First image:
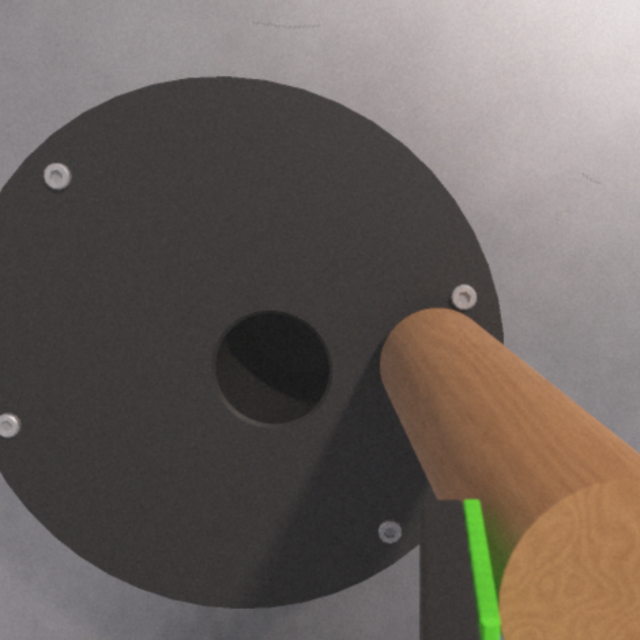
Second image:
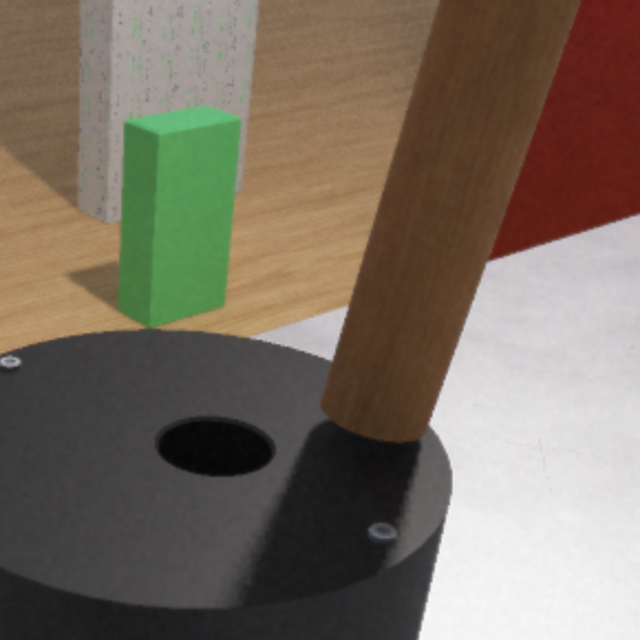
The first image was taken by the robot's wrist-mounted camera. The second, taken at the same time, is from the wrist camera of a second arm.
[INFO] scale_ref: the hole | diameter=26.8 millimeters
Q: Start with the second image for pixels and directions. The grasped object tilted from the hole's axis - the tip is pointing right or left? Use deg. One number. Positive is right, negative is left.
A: -8
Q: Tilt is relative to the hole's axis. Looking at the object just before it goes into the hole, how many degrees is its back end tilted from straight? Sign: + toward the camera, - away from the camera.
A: -3°
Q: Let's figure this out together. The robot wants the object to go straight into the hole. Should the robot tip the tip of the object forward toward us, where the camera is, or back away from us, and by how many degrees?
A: Back away from us, 3 degrees.
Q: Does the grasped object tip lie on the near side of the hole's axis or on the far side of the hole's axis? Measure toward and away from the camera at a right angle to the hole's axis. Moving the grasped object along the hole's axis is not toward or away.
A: far side
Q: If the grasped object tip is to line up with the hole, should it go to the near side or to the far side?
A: near side
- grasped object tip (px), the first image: (436, 363)
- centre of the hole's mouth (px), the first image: (271, 370)
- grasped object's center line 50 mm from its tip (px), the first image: (486, 427)
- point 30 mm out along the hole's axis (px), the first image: (248, 405)
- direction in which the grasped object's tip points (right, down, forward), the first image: [-0.14, -0.22, 0.96]
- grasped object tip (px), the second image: (373, 414)
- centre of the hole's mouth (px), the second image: (214, 445)
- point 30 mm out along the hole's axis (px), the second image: (225, 326)
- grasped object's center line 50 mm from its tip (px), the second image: (440, 208)
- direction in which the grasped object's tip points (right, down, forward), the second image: [-0.16, 0.83, 0.54]
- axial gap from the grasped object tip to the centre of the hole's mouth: 0.0050 m
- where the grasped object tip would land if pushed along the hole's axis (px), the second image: (370, 433)
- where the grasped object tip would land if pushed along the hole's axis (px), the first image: (435, 359)
